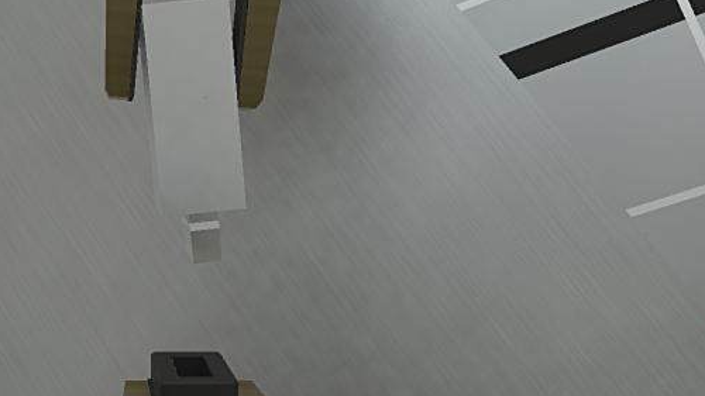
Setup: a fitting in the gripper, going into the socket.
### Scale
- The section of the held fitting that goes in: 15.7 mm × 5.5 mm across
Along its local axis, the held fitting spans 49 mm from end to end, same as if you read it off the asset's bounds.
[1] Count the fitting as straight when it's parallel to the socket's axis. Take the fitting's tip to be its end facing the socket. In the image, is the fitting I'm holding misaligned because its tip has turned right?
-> Yes
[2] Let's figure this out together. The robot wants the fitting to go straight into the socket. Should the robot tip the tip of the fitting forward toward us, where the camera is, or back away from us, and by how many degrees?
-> Forward toward us, 3.4 degrees.
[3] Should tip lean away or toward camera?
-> toward
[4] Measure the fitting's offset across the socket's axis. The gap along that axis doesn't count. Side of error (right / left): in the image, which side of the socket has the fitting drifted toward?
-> Right
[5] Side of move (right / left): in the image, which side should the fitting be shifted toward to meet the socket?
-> Left
